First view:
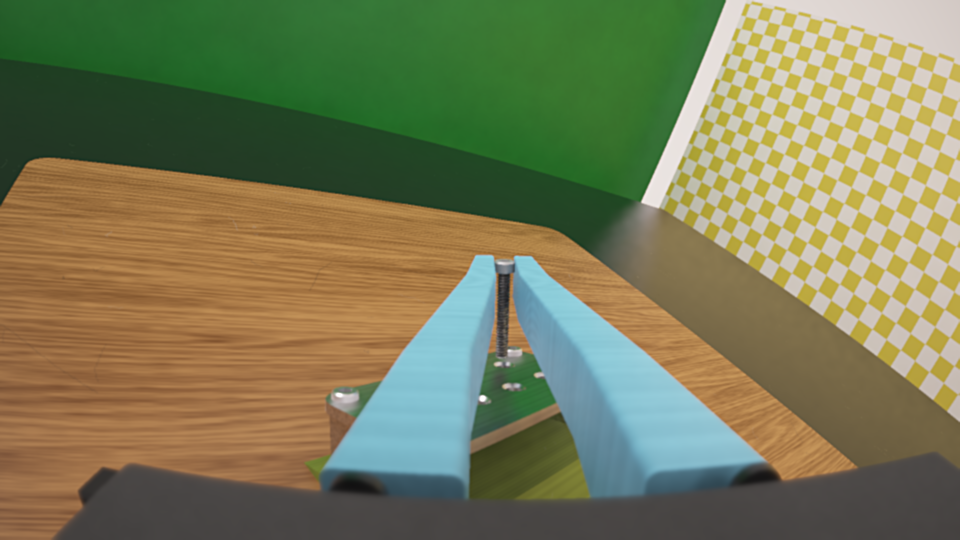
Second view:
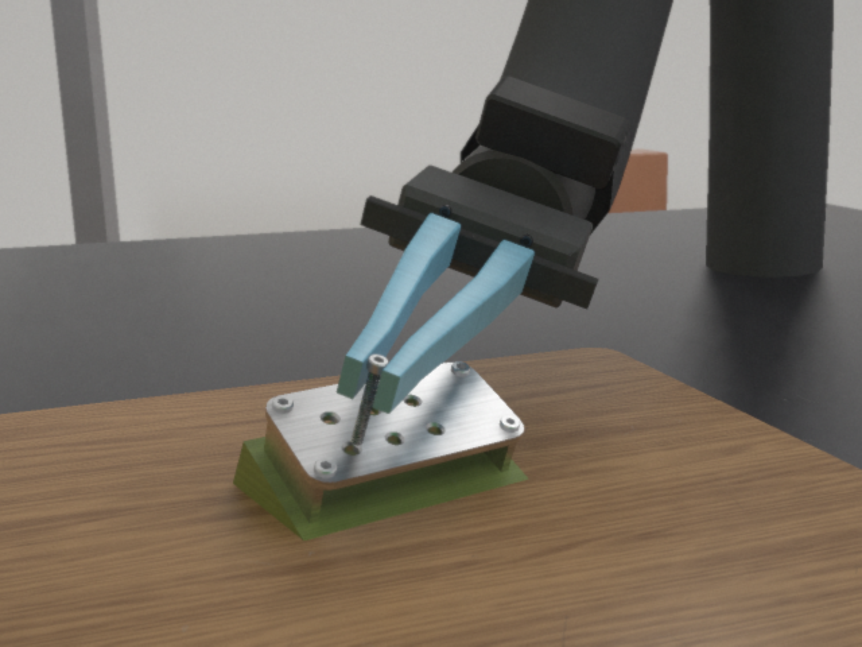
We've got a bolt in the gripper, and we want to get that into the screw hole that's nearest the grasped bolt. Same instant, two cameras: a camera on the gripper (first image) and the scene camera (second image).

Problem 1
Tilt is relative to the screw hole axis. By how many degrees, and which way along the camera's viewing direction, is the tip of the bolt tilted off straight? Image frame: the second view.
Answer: 5° toward the camera
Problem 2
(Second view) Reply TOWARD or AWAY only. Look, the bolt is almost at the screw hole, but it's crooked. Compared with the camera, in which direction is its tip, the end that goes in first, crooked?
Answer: TOWARD
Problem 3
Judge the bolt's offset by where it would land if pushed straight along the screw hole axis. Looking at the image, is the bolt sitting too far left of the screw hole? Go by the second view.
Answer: No
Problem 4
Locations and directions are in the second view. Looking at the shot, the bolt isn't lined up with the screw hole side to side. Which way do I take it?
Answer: Left
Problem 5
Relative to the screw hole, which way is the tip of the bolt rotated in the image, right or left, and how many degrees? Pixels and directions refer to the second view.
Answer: Left, 3 degrees
